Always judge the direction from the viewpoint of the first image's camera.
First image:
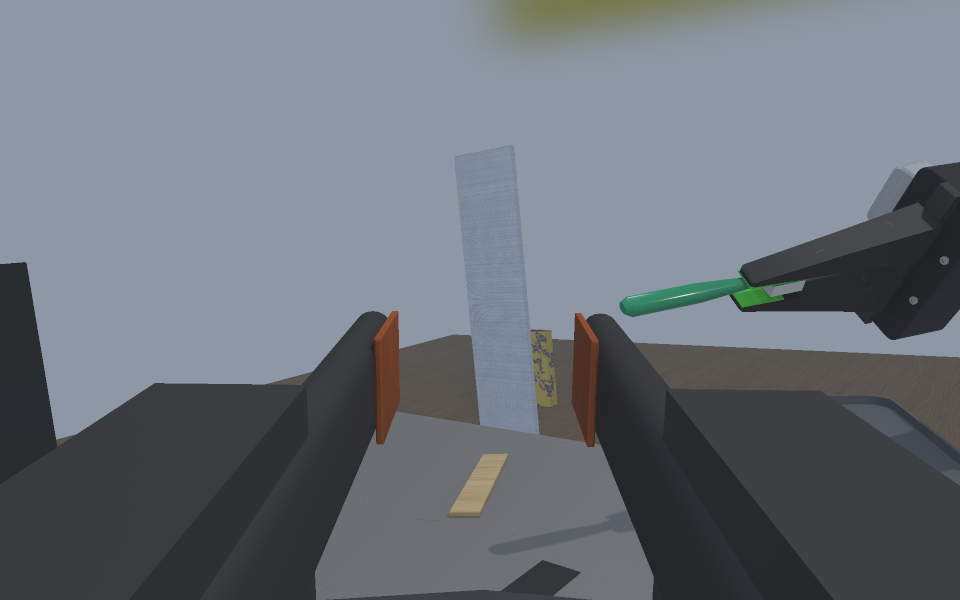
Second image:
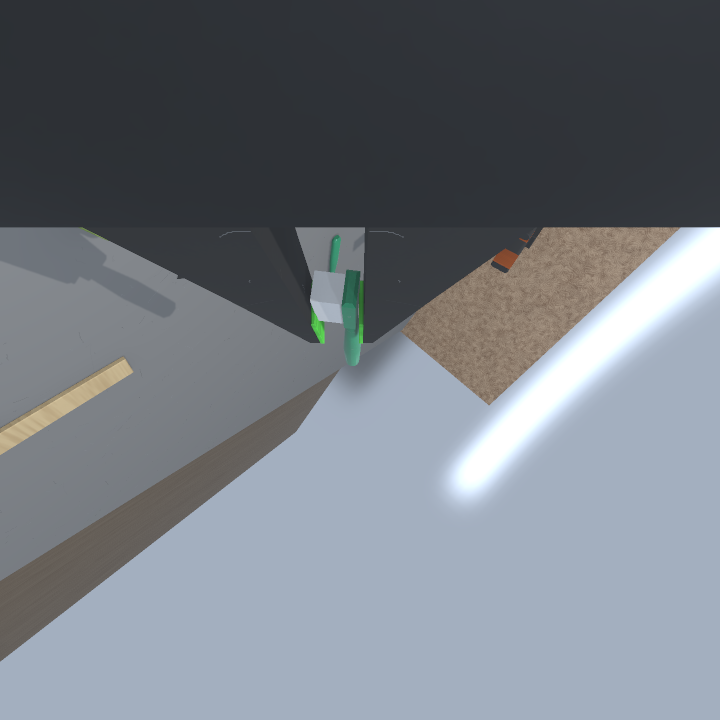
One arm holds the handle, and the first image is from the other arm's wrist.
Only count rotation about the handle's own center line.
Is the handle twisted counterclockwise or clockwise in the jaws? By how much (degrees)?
counterclockwise, 7°
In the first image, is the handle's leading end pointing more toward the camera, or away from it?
toward
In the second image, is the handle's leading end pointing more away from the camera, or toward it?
away
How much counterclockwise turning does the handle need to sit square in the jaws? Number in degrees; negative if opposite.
-7
